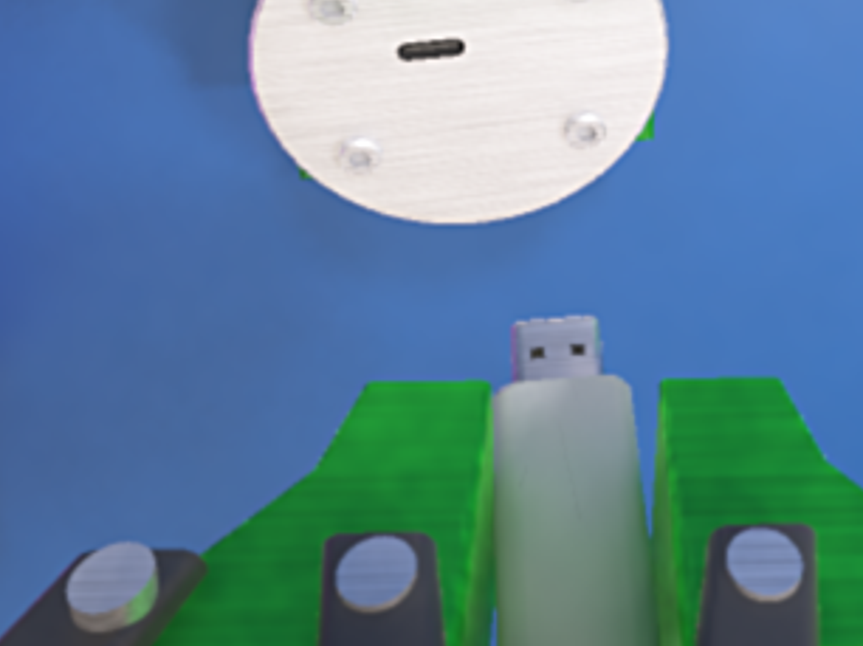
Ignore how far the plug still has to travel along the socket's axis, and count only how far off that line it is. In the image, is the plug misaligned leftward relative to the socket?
No
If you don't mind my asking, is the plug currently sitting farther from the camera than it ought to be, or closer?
farther
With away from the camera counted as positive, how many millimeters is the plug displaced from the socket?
3.5 mm
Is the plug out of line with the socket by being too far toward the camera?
No
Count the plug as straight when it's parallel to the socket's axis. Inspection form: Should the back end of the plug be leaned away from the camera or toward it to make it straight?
The back end should be leaned 15° toward the camera.
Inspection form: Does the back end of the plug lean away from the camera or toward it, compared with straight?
The back end leans 15° away from the camera.
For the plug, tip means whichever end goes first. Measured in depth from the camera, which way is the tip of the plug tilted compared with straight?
Toward the camera
